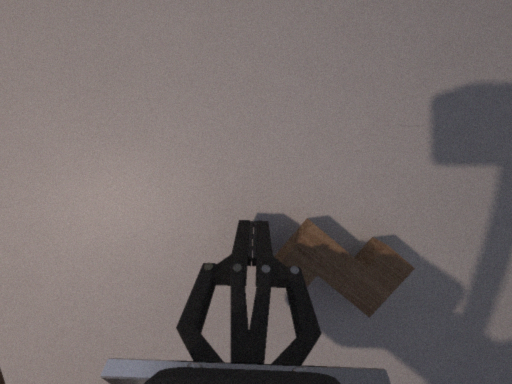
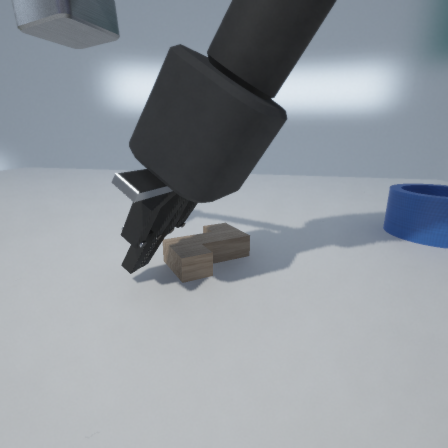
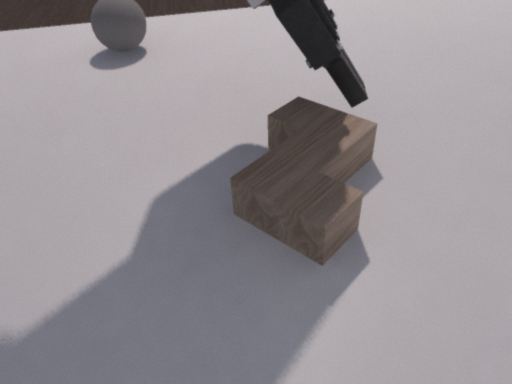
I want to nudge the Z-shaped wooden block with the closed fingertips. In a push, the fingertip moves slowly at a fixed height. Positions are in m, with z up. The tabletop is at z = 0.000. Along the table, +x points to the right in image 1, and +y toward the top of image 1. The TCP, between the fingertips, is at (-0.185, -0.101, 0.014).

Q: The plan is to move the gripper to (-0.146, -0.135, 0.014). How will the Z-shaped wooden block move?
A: It slides, and turns counterclockwise by about 20° (seen from above).

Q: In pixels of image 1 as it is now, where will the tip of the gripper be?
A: (310, 273)

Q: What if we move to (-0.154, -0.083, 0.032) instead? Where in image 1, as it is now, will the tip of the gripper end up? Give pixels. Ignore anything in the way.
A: (306, 203)

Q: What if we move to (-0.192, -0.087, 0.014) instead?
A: (243, 205)
